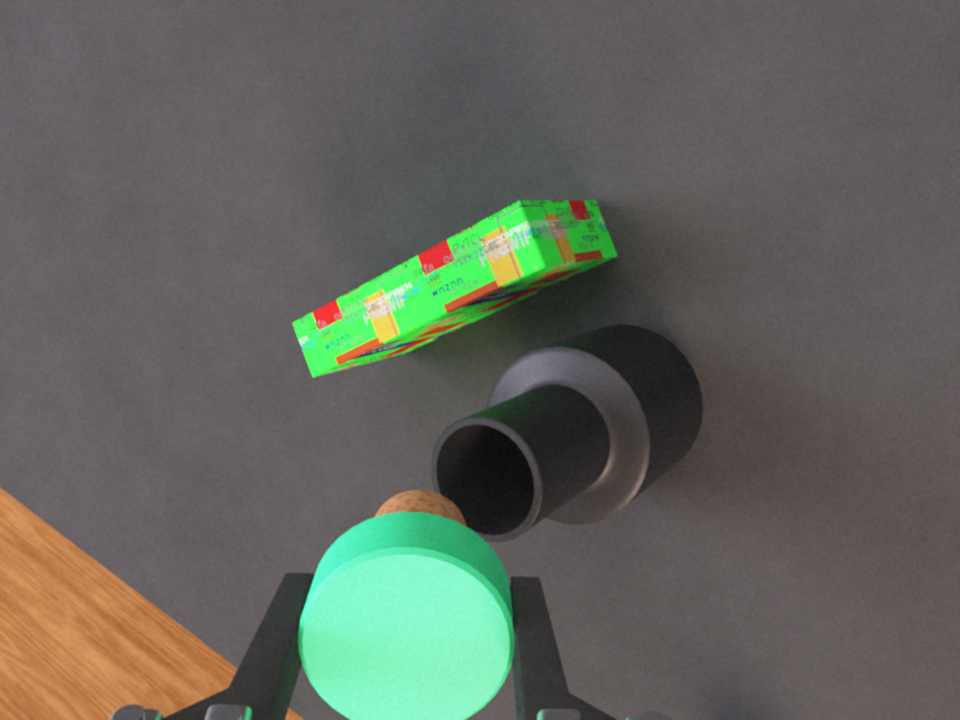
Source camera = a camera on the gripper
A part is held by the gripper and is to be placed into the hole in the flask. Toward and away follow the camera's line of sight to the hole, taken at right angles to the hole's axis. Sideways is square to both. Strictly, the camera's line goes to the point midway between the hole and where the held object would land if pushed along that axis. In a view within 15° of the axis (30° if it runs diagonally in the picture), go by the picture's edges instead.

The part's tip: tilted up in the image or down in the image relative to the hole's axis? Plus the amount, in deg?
Up, 22°

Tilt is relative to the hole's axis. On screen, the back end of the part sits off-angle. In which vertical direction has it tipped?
Down

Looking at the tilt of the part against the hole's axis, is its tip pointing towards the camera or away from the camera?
Away

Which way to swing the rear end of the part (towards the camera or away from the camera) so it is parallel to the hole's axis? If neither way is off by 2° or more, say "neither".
Away

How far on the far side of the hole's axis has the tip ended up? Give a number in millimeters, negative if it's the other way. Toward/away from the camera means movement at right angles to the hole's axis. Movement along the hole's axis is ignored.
7

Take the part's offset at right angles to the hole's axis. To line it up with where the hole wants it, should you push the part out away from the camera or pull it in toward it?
Pull in
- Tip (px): (419, 533)
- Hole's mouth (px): (483, 480)
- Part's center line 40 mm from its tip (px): (408, 632)
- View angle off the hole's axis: 36°
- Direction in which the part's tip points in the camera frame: [-0.01, -0.28, 0.96]
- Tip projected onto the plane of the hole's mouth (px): (473, 502)
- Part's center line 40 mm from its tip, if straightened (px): (303, 600)
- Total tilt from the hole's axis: 33°
